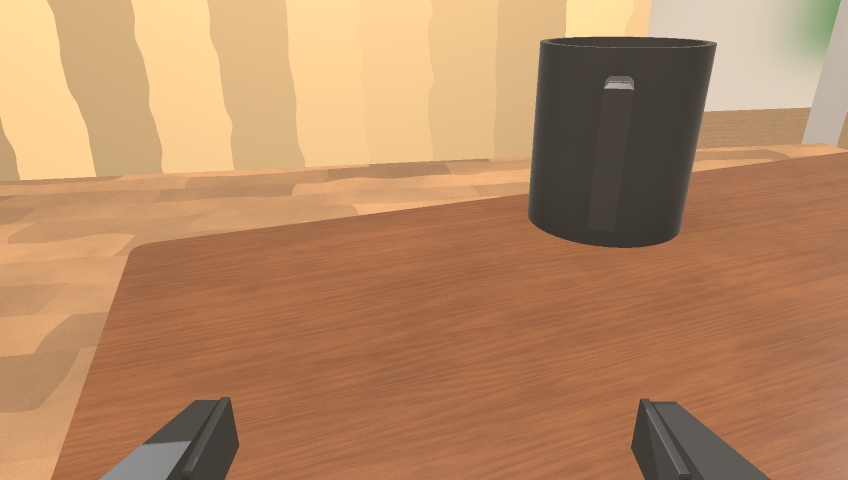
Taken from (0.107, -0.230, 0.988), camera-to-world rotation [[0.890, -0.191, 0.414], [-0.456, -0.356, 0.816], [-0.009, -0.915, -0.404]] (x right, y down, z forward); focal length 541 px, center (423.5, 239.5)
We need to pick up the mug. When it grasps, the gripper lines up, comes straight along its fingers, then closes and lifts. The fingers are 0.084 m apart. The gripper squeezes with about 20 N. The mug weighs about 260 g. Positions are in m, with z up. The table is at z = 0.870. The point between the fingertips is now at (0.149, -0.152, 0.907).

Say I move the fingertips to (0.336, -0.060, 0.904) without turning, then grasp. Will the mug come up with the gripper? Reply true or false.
false

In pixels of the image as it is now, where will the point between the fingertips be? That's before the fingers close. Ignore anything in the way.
(680, 184)

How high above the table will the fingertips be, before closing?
0.034 m

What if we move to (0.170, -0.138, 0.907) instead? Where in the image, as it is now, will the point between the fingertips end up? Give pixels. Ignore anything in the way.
(483, 357)

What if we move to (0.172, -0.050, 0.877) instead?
(365, 301)

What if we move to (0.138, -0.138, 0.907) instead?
(360, 397)
